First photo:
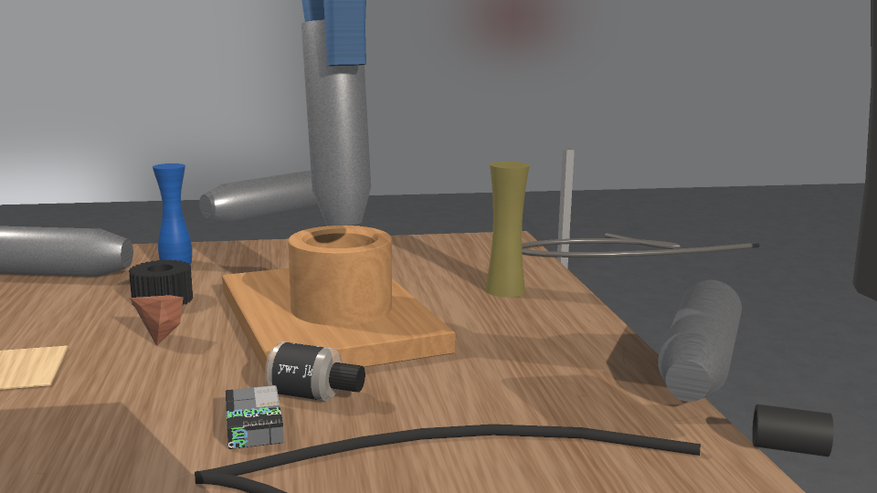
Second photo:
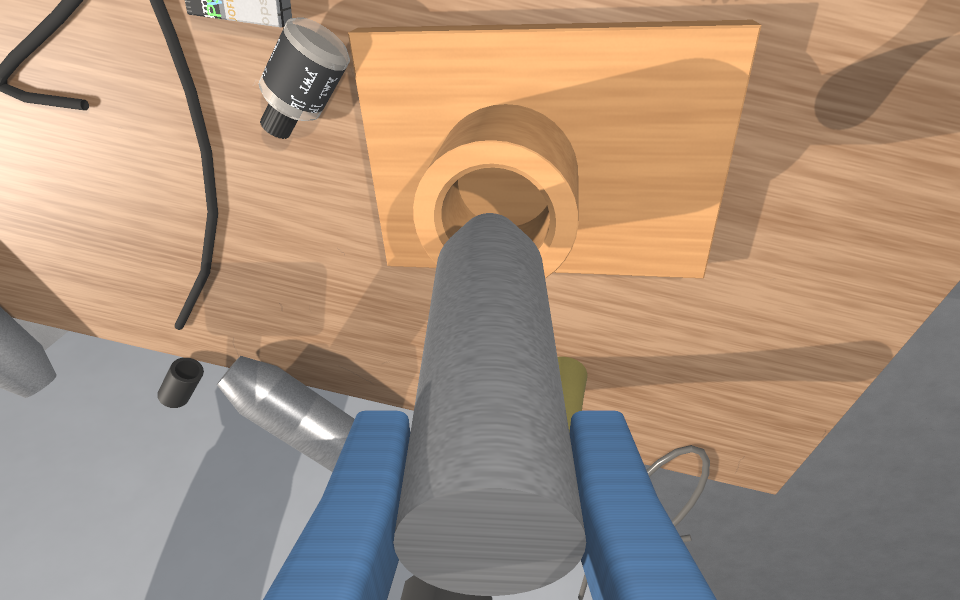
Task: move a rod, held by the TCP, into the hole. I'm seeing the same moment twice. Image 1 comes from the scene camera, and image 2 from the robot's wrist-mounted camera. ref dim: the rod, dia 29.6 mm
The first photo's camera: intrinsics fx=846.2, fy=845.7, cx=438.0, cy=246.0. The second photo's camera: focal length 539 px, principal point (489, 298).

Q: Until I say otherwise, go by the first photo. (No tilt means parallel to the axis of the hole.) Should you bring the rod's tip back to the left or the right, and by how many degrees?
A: The left, 2.3°
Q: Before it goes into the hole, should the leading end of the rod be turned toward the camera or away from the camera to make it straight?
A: away
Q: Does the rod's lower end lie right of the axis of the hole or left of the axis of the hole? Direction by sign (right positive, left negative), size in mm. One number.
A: 2
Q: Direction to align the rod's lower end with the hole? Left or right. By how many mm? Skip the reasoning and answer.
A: left, 2 mm
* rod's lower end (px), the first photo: (343, 223)
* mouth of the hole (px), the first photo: (340, 238)
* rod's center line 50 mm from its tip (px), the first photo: (337, 123)
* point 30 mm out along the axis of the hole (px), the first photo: (339, 180)
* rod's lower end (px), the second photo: (489, 240)
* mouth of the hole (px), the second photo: (494, 222)
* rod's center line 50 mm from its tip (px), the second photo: (489, 344)
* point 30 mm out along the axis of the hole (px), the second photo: (480, 273)
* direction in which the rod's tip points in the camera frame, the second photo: [0.00, -0.57, 0.82]
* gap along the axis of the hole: 8 mm
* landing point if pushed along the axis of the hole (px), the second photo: (493, 228)
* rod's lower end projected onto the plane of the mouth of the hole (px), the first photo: (344, 237)
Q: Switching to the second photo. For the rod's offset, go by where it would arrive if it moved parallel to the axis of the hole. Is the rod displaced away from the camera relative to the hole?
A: Yes
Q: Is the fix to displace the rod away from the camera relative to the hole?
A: No
